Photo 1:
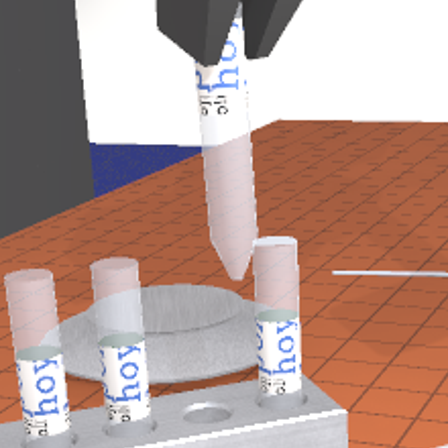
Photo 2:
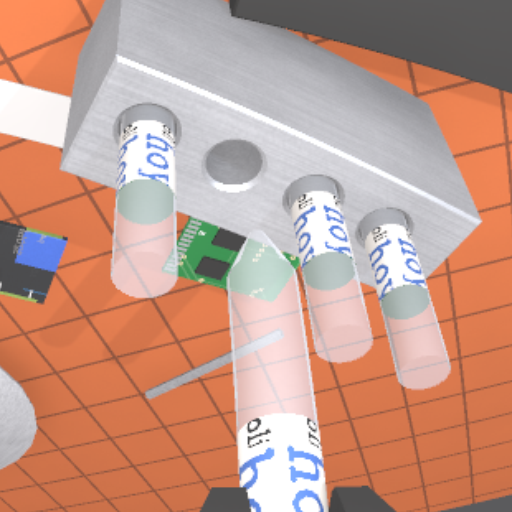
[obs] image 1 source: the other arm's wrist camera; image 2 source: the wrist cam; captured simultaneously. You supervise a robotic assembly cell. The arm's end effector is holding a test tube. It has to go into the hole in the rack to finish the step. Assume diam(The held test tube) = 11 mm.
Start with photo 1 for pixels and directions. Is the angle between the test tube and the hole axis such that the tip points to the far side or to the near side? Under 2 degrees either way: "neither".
neither
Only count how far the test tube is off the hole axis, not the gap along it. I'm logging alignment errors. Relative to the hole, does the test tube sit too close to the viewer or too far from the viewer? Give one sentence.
It sits too close to the viewer.
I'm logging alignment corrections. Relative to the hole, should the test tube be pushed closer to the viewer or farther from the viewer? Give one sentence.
It should be pushed farther from the viewer.
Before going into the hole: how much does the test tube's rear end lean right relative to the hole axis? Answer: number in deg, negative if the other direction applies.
-1.5
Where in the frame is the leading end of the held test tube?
[237, 278]
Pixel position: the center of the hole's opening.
[206, 412]
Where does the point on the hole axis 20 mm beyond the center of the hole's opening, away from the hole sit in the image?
[201, 338]
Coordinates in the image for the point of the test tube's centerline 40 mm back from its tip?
[223, 102]
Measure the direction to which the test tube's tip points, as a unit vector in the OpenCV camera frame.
[0.08, 0.92, 0.37]
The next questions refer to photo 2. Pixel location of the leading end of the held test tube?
[256, 235]
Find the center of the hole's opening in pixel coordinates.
[234, 166]
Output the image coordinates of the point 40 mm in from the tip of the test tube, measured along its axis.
[279, 447]
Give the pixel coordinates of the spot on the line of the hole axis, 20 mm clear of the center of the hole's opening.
[241, 227]
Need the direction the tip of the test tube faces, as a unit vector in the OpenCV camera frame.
[0.01, -0.80, 0.60]
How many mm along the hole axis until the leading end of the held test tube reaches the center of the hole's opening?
37.9 mm
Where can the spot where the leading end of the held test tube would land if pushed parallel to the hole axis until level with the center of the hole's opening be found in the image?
[239, 110]
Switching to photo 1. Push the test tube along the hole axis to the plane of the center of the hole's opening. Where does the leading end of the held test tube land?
[245, 426]
